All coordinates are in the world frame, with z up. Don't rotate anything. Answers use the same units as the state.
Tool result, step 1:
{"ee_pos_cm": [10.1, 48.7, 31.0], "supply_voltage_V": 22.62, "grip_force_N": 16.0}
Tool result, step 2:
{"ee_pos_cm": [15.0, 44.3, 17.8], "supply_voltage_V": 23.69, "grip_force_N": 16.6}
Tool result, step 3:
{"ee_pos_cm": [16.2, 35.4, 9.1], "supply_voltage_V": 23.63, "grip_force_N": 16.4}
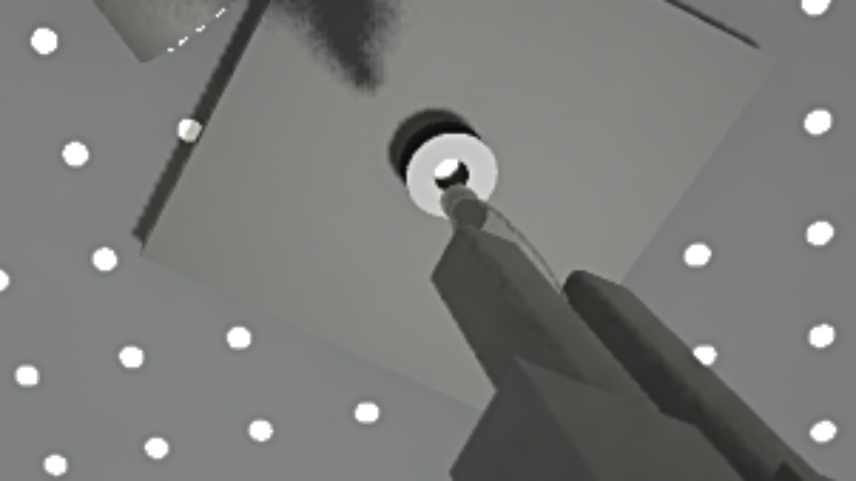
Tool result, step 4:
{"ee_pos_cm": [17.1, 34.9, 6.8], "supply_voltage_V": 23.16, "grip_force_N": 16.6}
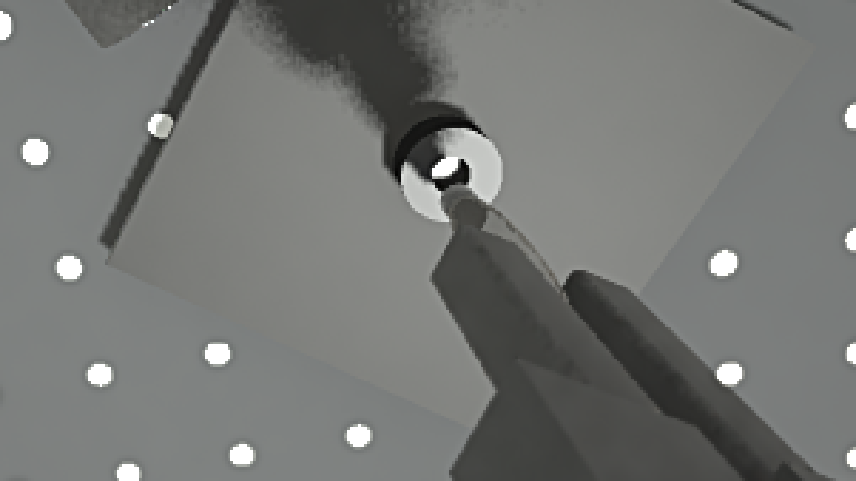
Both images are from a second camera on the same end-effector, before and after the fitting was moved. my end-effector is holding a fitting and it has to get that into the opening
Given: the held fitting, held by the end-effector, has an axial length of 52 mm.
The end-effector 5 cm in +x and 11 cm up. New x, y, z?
[22.1, 34.9, 17.8]
